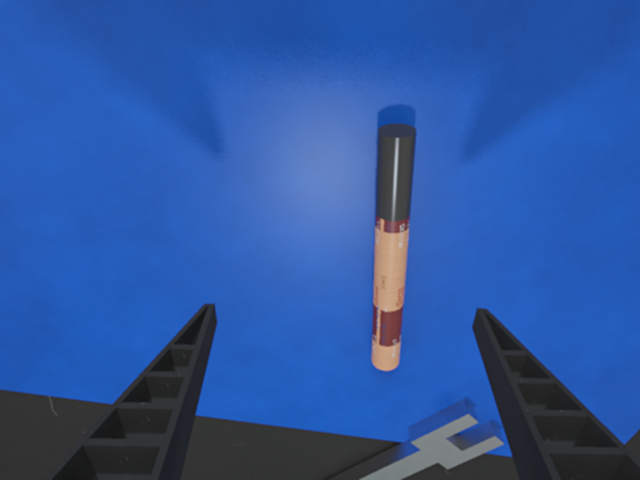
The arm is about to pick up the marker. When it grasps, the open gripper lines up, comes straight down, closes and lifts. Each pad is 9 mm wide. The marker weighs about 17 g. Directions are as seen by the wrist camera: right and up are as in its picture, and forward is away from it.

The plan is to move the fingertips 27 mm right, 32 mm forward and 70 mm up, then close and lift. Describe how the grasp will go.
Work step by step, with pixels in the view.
Open fingertips: (294, 139) and (512, 143)
Their height above the table: 5 mm
Way in: clear.
The fingers overlap it by 11 mm from their tips.
Width at the pads: 15 mm
Once gripped, the pads press on it head-on.
Weight: about 17 g
Center of mass: (390, 263), 64 mm horizontally from the middle of where it's gripped
The pads can hold that.
Answer: It's held firmly, and lifts cleanly.

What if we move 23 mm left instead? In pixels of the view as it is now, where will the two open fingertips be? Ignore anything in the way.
(151, 313) and (410, 317)

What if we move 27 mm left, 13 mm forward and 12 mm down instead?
(153, 338) and (393, 342)
